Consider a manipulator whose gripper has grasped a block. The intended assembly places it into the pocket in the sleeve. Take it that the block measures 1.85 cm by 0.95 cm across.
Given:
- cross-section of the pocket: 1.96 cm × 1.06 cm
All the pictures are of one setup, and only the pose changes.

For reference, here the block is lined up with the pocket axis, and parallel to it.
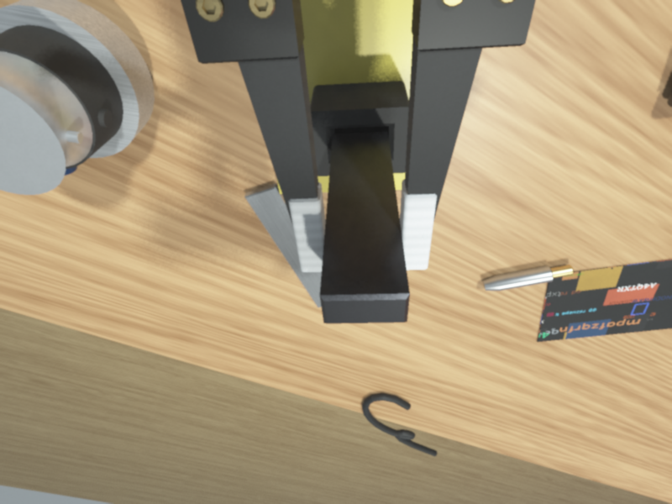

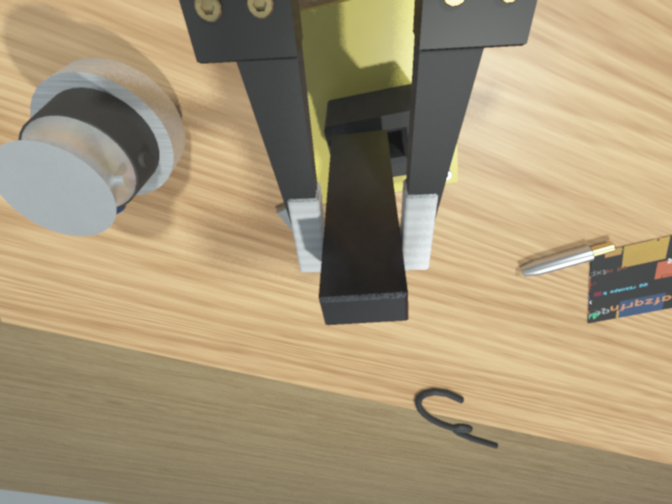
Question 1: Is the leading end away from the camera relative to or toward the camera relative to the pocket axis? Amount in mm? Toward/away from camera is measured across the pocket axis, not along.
toward, 5.2 mm
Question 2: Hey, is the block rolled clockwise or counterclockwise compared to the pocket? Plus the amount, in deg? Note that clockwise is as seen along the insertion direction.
clockwise, 5°
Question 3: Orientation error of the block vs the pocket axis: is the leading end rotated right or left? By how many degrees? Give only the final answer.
0°
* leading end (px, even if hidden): [360, 144]
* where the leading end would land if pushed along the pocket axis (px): [360, 138]
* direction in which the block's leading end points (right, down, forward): [0.02, -0.68, 0.73]
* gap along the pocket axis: 4.2 mm

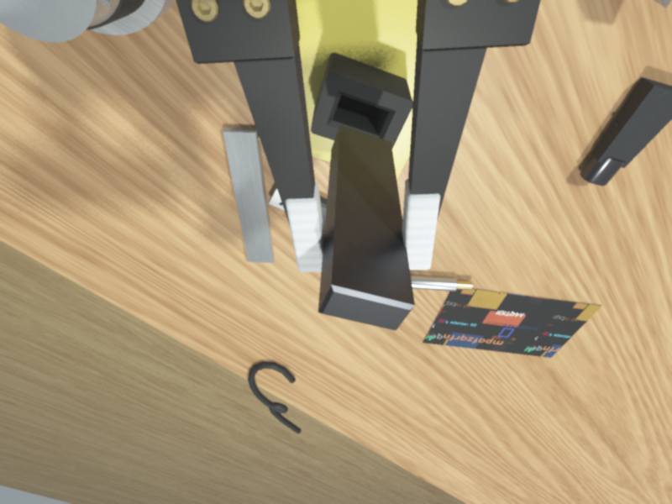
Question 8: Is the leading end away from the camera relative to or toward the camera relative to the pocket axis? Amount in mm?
toward, 0.1 mm
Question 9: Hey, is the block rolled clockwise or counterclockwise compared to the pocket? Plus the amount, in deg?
0°
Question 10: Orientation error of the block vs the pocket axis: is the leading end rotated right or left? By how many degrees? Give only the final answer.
0°
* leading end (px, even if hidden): [361, 144]
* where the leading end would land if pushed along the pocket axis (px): [360, 117]
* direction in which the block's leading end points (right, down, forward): [0.03, -0.68, 0.73]
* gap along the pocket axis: 20.7 mm

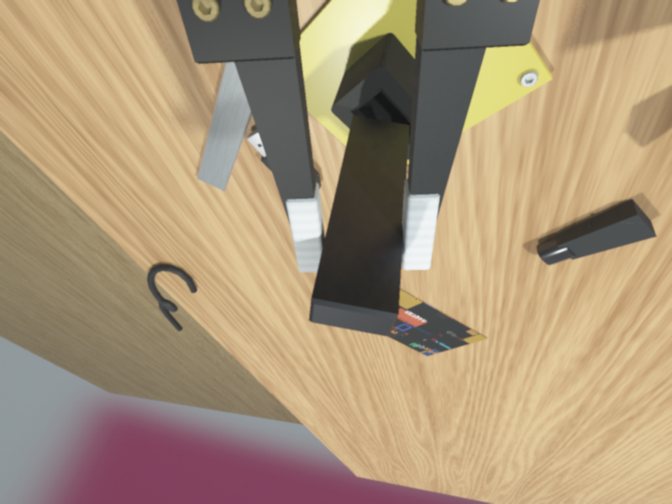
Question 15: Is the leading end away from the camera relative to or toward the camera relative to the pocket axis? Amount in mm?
toward, 1.8 mm
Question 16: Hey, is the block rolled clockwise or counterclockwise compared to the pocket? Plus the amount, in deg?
counterclockwise, 38°
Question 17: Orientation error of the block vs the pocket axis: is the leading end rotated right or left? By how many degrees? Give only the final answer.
left, 3°
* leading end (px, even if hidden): [378, 131]
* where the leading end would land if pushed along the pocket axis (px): [381, 117]
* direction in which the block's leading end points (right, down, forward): [0.14, -0.75, 0.64]
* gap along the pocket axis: 7.8 mm

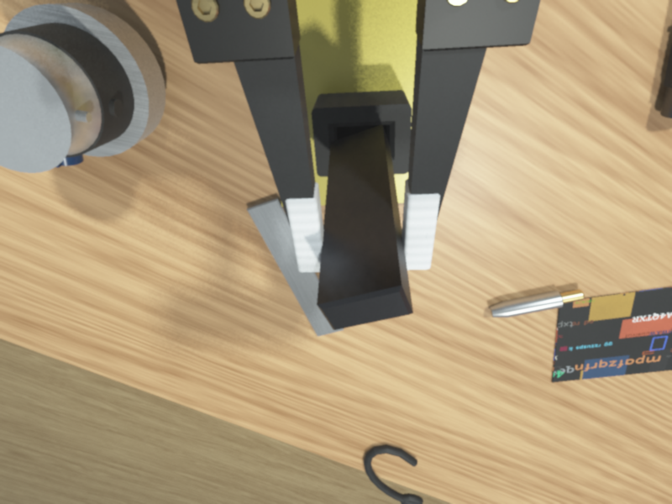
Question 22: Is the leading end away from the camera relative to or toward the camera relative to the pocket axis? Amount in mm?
toward, 0.4 mm
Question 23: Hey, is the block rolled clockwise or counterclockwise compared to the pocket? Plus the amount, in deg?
counterclockwise, 18°
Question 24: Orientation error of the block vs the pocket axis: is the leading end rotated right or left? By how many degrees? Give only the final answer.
left, 1°
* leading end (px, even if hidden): [360, 144]
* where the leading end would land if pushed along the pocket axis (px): [360, 141]
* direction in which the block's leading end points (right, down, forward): [0.02, -0.68, 0.73]
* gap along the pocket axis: 3.2 mm

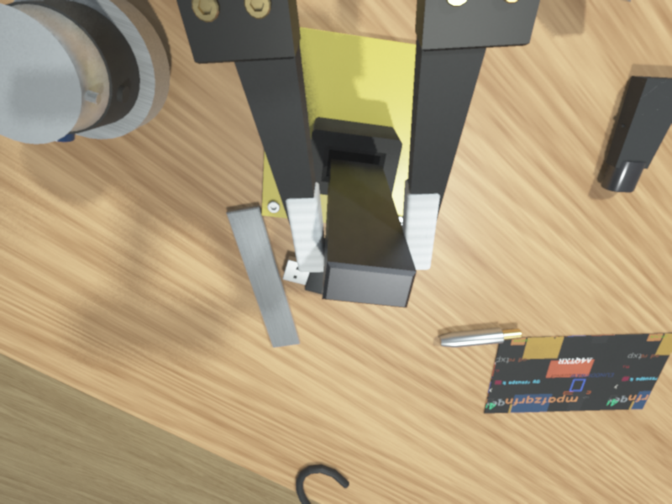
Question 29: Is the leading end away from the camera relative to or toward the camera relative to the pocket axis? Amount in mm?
away, 0.2 mm
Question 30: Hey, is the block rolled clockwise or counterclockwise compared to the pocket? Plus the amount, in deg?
0°
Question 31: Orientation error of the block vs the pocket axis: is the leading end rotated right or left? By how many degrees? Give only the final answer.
0°
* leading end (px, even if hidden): [354, 173]
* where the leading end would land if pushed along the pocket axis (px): [353, 168]
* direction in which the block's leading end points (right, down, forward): [-0.01, -0.49, 0.87]
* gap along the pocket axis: 6.7 mm

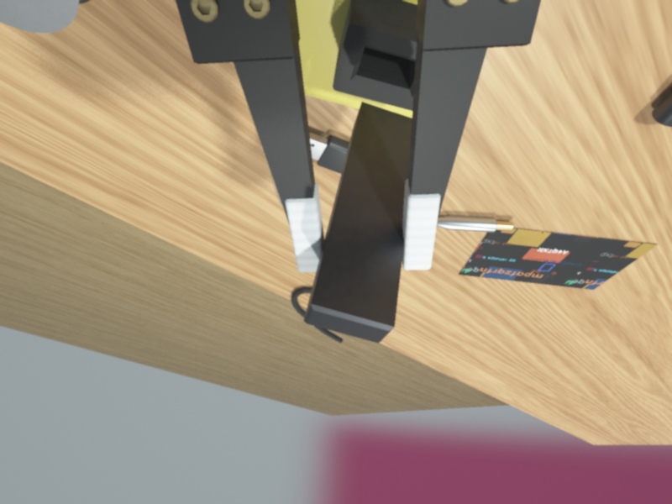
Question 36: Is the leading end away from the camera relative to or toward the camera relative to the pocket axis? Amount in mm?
away, 4.3 mm
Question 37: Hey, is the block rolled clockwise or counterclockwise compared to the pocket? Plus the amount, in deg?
0°
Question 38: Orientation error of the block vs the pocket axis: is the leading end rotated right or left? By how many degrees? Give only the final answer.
right, 5°
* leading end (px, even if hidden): [385, 121]
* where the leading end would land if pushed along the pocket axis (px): [387, 83]
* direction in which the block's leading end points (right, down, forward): [0.18, -0.80, 0.57]
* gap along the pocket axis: 19.2 mm

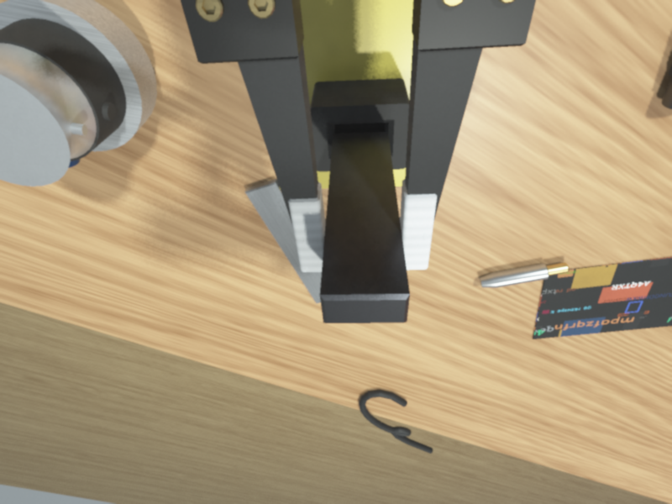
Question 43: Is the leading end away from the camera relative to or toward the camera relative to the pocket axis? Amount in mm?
0.0 mm
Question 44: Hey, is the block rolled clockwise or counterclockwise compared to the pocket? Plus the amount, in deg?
0°
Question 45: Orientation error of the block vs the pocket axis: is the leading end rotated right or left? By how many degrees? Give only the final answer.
0°
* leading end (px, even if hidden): [360, 144]
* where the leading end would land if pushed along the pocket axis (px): [360, 140]
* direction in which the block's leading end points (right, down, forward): [0.03, -0.68, 0.73]
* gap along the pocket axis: 3.0 mm
